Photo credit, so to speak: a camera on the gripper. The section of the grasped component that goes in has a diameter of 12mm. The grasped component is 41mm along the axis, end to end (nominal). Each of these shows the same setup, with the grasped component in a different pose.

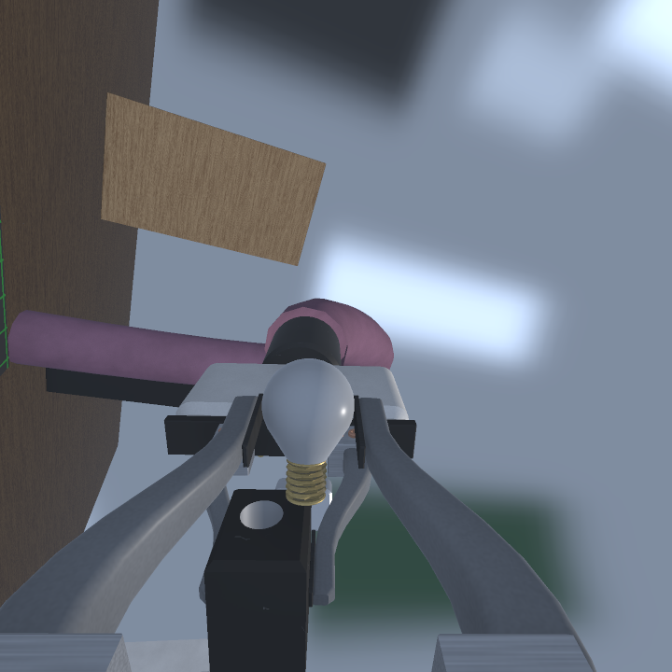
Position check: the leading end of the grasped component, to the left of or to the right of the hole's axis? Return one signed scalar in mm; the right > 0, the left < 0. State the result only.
12.9
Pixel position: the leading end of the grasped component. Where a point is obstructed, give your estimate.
(305, 496)
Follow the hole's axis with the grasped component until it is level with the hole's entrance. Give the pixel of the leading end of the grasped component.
(305, 516)
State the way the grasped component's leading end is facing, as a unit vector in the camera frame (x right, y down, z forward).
[-0.03, 1.00, 0.06]
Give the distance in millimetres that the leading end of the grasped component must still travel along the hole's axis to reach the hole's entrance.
6.8 mm

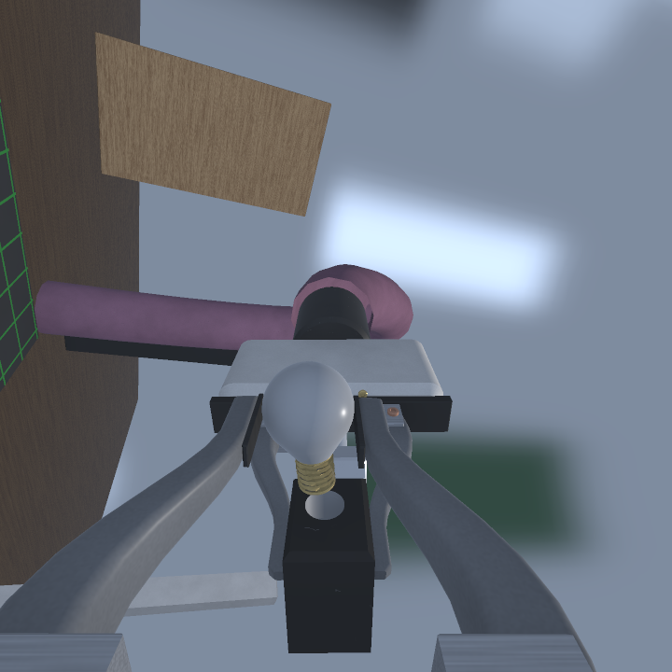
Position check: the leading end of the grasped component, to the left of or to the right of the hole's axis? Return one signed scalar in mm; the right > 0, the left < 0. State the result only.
-2.3
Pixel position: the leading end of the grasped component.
(317, 482)
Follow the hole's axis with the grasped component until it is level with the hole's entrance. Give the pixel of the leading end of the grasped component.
(317, 503)
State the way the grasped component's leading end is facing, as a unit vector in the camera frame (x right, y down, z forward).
[0.07, 0.93, 0.37]
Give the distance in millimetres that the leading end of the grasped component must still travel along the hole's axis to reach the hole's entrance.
8.6 mm

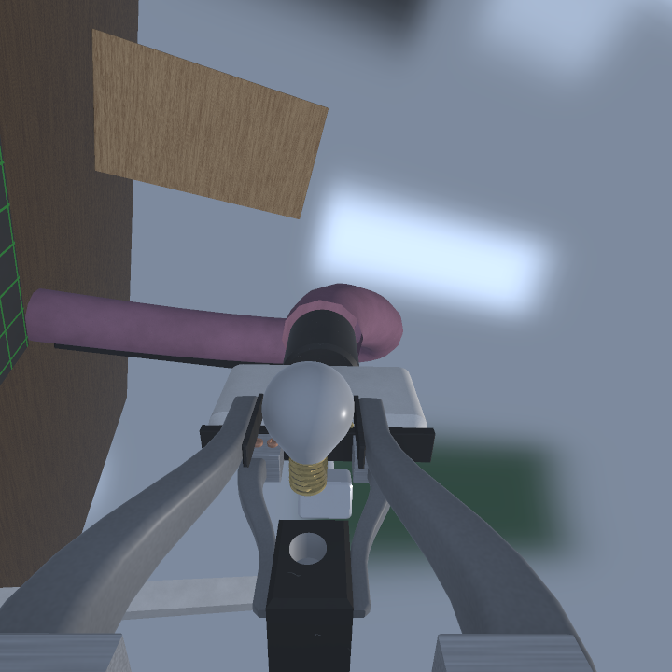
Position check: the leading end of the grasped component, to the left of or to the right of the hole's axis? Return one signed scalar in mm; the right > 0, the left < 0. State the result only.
0.0
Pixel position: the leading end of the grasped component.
(308, 483)
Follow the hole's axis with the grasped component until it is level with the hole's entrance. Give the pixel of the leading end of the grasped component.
(308, 547)
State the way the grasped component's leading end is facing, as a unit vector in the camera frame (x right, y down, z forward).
[-0.03, 0.93, 0.36]
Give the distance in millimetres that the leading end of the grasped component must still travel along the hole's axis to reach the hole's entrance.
27.1 mm

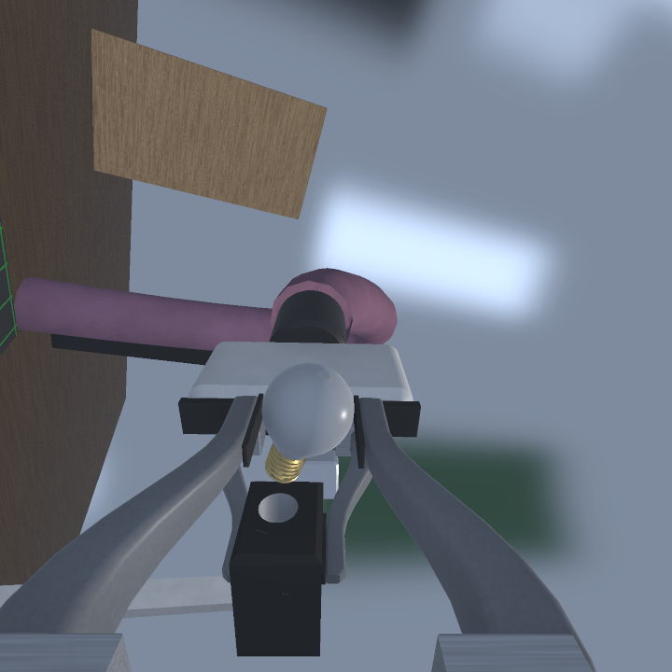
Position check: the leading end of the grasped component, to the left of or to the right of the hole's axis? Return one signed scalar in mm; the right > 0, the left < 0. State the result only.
1.5
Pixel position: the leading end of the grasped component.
(282, 468)
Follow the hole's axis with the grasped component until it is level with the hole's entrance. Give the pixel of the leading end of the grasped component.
(282, 496)
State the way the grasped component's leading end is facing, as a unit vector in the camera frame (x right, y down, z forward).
[-0.35, 0.80, 0.50]
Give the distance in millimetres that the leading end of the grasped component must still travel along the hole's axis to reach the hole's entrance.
11.4 mm
